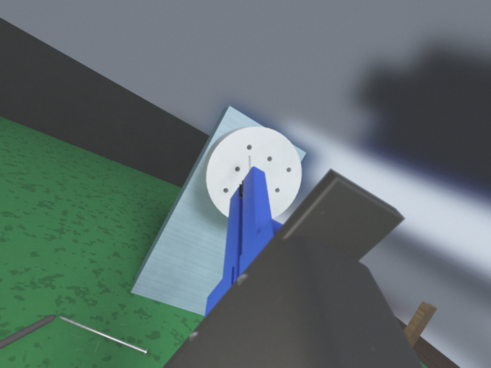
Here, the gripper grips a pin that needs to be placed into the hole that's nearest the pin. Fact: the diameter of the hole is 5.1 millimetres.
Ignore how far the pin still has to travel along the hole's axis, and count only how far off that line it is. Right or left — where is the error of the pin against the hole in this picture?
Left
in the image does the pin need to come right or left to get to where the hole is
right
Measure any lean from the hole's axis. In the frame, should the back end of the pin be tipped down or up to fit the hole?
up
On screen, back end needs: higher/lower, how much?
Higher, 16°
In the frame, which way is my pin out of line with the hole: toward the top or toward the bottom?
bottom
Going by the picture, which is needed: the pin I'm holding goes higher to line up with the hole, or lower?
higher
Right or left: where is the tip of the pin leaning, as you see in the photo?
right
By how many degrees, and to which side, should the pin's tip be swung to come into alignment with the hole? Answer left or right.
13 degrees, left
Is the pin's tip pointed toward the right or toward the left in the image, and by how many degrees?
Toward the right, 13°
